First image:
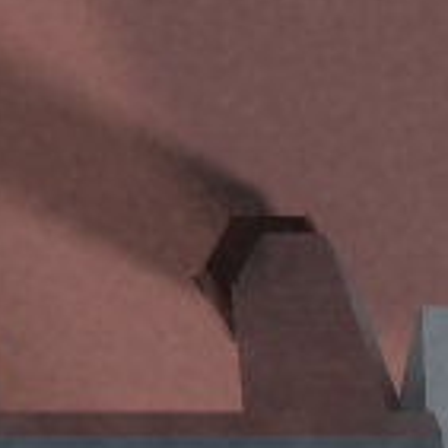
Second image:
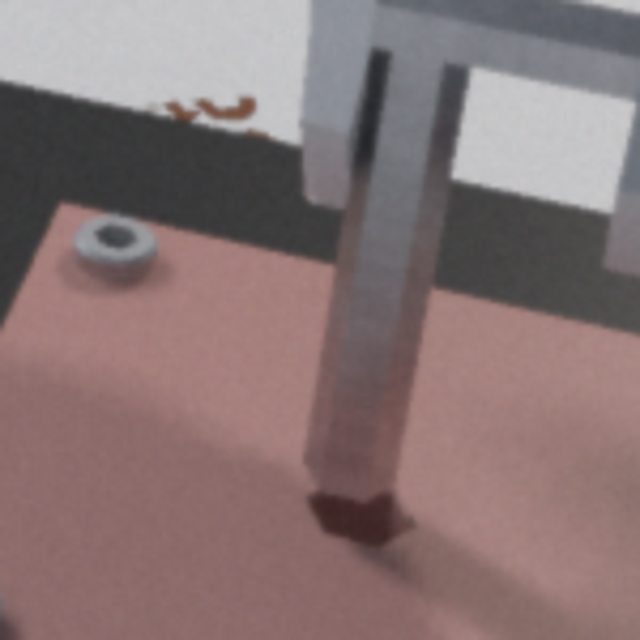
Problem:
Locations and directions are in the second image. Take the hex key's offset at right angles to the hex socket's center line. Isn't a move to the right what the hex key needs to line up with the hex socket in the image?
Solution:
Yes
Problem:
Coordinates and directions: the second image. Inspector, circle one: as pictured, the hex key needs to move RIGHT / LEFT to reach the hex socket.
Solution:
Right
